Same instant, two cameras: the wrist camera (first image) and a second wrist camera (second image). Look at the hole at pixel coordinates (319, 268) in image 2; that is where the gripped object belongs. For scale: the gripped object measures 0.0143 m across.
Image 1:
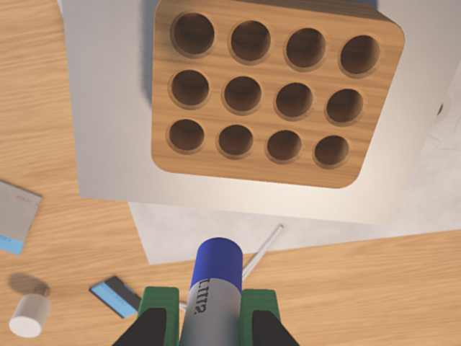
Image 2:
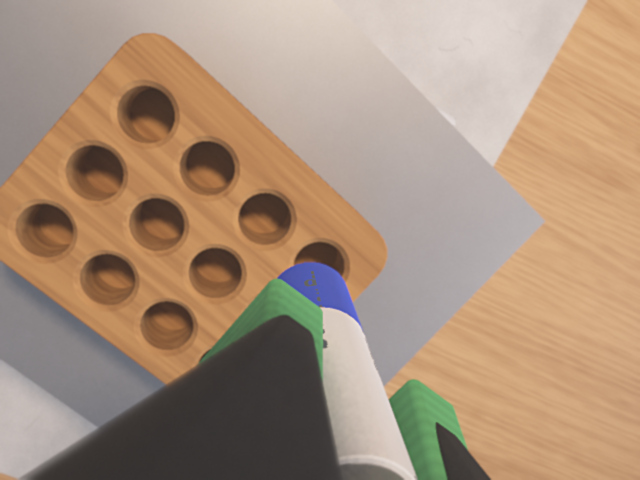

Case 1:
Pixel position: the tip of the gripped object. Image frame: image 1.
(220, 255)
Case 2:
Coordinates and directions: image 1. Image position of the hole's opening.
(186, 136)
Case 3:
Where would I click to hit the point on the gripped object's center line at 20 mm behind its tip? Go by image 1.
(214, 303)
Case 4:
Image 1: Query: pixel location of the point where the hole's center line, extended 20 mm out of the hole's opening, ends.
(182, 160)
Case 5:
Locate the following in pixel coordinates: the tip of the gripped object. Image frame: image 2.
(308, 298)
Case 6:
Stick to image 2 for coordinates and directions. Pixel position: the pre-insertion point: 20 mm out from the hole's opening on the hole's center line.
(327, 288)
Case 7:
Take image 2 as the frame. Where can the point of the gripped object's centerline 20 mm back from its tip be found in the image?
(320, 356)
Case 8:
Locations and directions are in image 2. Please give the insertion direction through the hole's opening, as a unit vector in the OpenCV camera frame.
[-0.11, -0.22, 0.97]
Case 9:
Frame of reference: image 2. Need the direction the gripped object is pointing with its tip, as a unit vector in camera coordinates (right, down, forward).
[-0.11, -0.33, 0.94]
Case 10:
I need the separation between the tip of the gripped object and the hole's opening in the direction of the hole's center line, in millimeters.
67.8
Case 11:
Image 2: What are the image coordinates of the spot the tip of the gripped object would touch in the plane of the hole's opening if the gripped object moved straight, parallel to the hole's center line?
(288, 225)
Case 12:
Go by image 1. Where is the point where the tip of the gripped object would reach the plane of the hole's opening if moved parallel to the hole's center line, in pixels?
(221, 147)
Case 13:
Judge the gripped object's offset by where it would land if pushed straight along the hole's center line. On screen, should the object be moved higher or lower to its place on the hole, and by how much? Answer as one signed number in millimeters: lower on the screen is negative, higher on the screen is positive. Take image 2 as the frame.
-13.4 mm
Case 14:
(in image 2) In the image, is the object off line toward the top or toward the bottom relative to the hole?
Toward the top
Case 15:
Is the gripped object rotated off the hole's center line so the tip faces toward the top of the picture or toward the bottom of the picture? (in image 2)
up
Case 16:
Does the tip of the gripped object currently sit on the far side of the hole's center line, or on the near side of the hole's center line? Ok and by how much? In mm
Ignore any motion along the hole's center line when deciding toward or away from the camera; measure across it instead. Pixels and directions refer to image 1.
3.6 mm to the far side
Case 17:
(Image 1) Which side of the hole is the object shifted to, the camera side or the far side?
The far side, 3.6 mm.
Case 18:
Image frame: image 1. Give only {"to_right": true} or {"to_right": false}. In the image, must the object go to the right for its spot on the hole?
{"to_right": false}
